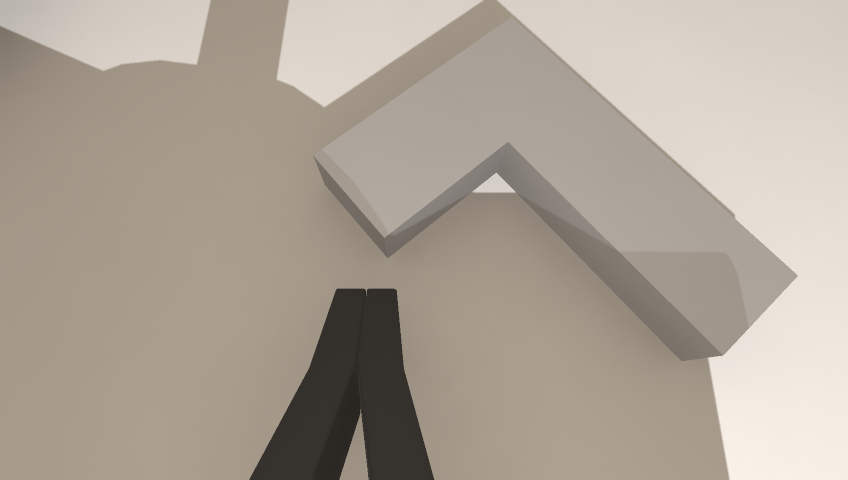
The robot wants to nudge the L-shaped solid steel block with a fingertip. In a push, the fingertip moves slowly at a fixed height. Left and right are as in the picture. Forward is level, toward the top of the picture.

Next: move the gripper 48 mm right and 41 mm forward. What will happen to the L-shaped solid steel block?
It slides along with almost no turn.

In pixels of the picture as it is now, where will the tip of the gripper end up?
(561, 157)

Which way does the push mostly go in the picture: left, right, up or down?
right

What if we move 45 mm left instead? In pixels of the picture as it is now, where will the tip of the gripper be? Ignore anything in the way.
(166, 313)

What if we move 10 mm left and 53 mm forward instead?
(339, 112)

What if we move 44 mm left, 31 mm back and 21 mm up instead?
(78, 479)

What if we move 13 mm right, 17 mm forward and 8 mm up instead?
(425, 232)

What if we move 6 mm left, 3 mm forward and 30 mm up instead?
(319, 264)
